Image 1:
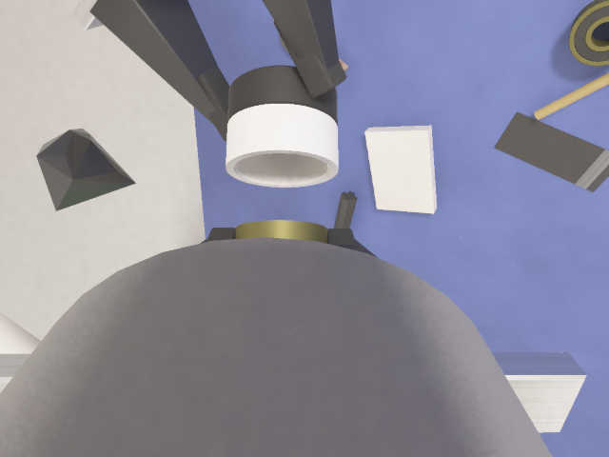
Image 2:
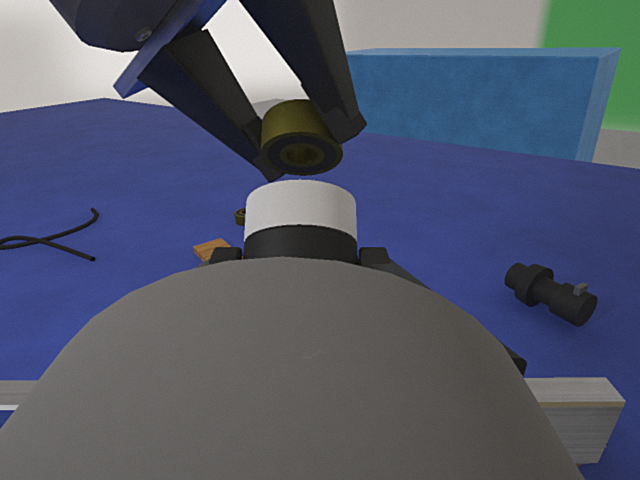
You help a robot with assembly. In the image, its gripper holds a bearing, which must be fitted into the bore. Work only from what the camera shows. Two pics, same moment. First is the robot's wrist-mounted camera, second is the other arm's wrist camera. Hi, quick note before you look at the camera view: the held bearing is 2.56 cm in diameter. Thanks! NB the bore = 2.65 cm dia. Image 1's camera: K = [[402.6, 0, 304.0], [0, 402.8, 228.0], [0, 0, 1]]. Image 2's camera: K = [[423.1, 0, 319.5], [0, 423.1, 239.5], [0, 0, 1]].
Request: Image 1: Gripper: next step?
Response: It's lined up and straight, so push it straight in.
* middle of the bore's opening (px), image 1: (282, 171)
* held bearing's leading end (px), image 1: (281, 229)
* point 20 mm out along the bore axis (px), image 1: (281, 239)
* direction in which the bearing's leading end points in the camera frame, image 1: [0.00, -0.98, 0.19]
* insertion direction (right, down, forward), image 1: [0.00, -0.98, 0.19]
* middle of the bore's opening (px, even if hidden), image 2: (301, 205)
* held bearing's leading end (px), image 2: (302, 155)
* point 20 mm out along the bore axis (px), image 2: (302, 148)
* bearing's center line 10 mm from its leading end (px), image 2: (302, 128)
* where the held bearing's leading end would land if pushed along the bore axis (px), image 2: (301, 205)
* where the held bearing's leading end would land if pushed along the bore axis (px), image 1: (282, 171)

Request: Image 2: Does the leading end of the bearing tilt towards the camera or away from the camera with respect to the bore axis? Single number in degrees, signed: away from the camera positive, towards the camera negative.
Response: 0
